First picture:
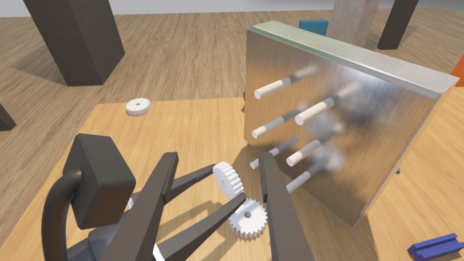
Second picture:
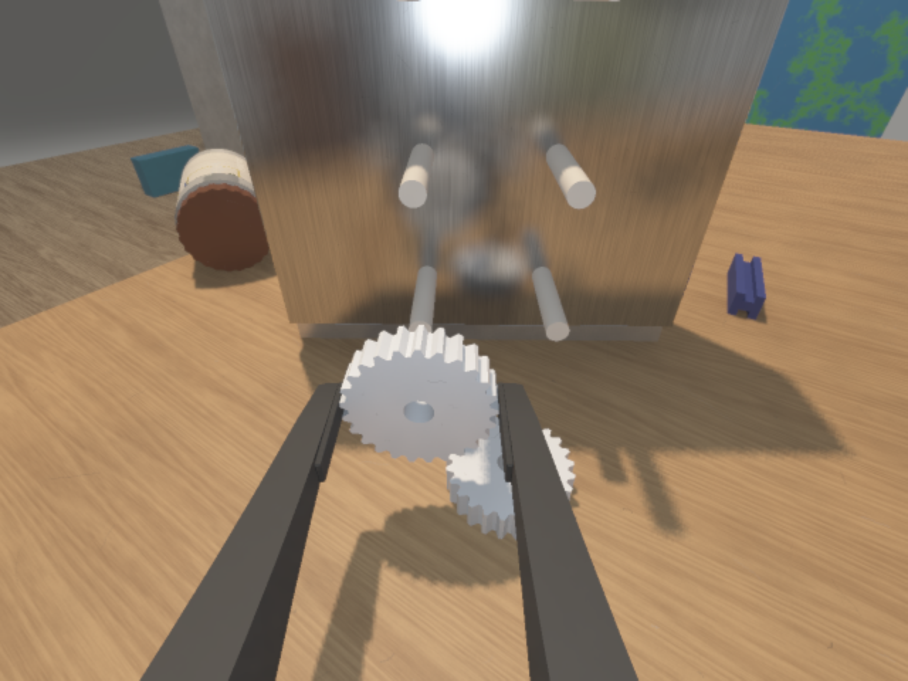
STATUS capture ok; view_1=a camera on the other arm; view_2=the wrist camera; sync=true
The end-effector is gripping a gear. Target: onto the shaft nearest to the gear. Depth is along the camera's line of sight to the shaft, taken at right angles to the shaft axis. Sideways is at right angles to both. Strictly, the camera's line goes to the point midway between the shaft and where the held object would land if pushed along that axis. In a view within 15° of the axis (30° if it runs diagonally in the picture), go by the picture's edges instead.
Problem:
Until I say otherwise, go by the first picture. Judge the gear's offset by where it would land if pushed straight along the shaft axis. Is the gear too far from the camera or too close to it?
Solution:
Too close to the camera, by 6.3 mm.
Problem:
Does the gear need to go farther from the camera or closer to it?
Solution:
Farther from the camera, by 6.3 mm.
